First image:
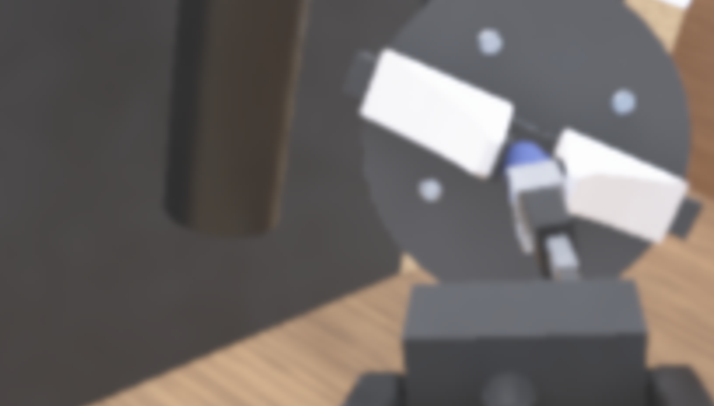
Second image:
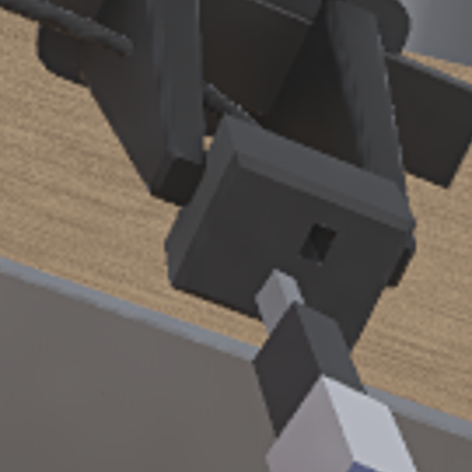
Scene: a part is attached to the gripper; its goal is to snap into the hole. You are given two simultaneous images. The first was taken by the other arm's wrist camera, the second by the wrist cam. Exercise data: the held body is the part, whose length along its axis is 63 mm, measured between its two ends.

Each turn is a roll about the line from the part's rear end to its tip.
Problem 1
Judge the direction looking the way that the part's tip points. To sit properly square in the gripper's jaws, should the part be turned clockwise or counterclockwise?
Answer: counterclockwise
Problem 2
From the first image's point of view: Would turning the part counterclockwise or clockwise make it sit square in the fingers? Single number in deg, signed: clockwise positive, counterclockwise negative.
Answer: 32
